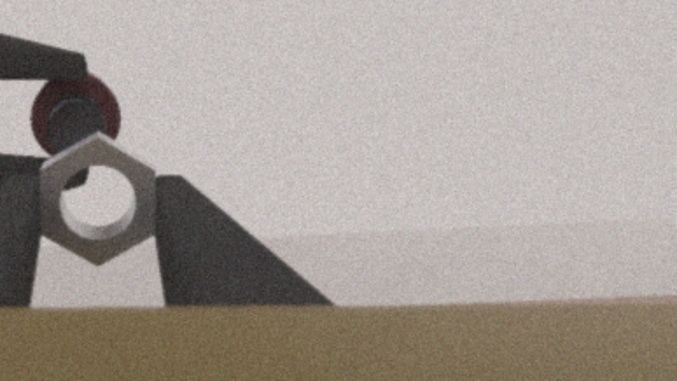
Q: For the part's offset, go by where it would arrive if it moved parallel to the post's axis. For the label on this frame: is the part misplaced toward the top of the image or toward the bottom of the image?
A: Bottom

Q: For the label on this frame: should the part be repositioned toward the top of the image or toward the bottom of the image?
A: Top

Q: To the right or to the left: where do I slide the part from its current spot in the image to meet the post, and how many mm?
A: To the left, 2 mm
